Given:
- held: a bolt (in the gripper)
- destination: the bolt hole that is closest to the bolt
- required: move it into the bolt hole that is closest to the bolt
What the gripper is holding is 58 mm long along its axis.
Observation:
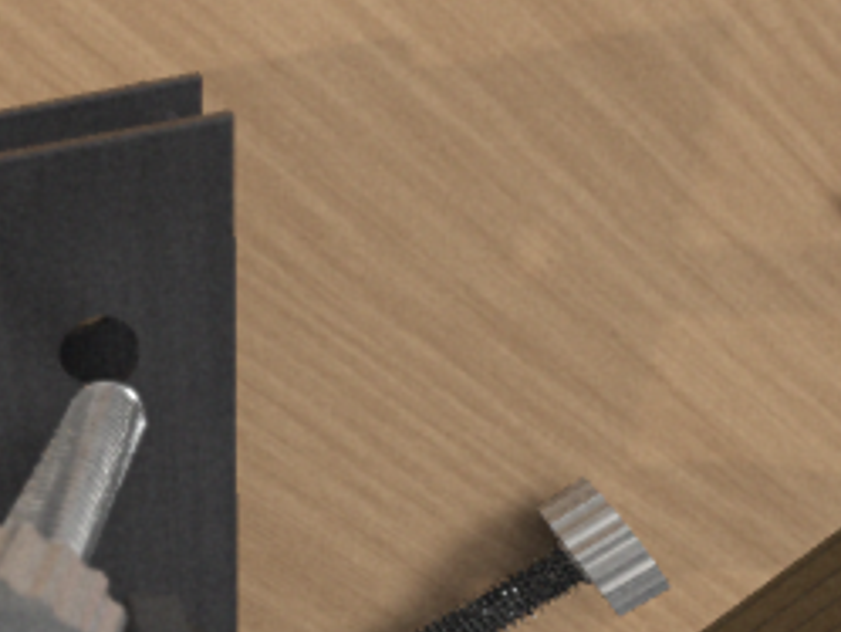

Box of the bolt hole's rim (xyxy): [58, 315, 139, 392]
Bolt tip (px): (107, 416)
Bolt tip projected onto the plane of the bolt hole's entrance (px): (98, 385)
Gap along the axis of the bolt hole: 8.7 mm
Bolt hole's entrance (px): (99, 354)

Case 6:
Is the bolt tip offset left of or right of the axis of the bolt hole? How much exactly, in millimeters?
Left, 1.2 mm
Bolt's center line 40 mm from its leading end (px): (29, 578)

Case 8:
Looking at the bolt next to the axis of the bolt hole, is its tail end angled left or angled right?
Left

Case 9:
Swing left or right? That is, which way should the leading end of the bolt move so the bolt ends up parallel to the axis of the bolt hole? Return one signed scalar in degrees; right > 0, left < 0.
-17

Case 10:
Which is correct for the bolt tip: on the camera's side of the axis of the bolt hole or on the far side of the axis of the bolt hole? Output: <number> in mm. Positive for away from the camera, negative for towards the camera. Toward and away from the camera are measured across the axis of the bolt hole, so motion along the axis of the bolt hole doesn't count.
+4.2

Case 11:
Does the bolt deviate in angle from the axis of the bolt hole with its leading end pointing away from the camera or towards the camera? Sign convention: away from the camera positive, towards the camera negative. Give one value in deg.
+9

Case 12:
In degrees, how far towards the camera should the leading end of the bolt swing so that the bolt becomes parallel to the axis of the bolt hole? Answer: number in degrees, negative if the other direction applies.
+9
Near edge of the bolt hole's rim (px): (88, 318)
